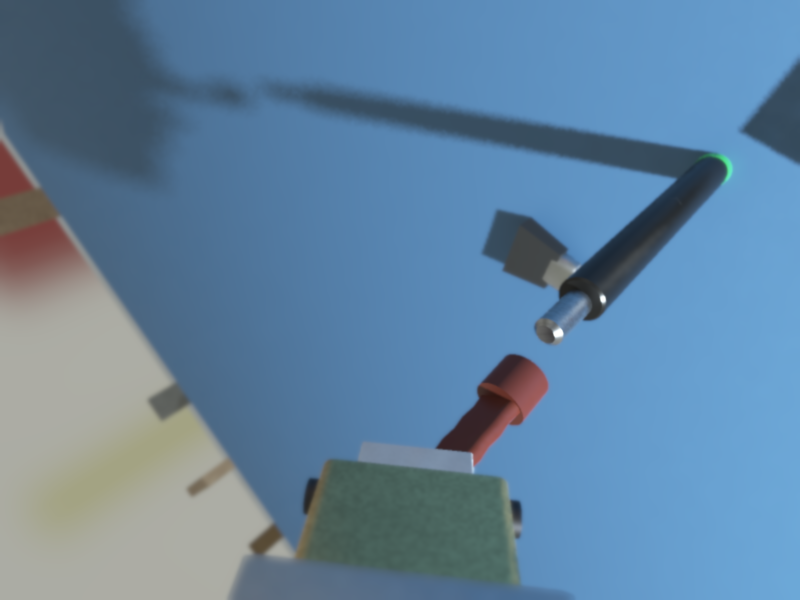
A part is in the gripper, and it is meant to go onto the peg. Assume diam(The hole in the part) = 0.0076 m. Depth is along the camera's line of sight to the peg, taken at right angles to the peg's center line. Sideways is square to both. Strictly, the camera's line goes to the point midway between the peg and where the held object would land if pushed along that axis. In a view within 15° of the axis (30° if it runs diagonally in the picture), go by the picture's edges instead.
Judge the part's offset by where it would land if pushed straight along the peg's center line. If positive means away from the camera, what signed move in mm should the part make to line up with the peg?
-4.3 mm

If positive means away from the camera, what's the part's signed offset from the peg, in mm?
+4.3 mm

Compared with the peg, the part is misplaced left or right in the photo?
Right

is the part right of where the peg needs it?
yes

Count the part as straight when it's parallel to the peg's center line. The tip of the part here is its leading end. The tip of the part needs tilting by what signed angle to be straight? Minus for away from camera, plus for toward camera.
-10°

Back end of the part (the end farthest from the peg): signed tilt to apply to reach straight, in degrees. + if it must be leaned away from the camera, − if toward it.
-10°
